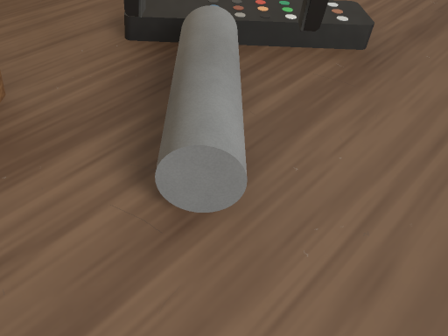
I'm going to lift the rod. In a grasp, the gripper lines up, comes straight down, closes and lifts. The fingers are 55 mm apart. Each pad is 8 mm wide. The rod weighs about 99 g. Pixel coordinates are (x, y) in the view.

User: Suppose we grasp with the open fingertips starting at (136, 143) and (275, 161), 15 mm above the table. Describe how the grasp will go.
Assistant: It's held firmly, and lifts cleanly.
